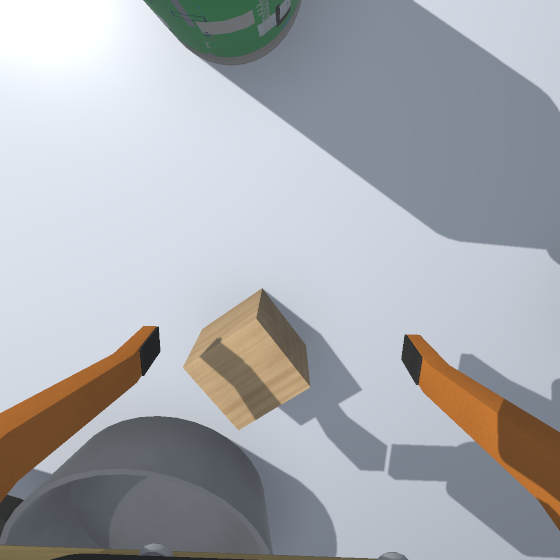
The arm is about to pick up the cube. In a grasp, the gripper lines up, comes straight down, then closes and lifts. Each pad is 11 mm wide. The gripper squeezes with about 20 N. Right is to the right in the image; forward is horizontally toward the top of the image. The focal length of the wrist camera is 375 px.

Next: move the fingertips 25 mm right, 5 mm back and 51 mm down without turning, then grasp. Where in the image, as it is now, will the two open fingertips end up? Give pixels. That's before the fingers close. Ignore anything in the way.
(236, 305) and (420, 311)

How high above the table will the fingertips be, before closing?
16 mm

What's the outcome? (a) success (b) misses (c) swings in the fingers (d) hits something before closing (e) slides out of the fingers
d

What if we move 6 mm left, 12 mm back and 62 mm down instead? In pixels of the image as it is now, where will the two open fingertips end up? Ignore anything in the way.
(185, 308) and (357, 314)

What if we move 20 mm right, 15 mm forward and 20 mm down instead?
(215, 288) and (437, 295)

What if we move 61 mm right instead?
(309, 340) and (554, 348)

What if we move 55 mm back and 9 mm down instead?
(177, 435) and (385, 443)

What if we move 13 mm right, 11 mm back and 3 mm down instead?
(194, 360) and (428, 367)

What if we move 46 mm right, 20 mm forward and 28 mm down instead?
(274, 272) and (490, 279)

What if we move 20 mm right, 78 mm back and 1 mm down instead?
(218, 488) and (429, 496)
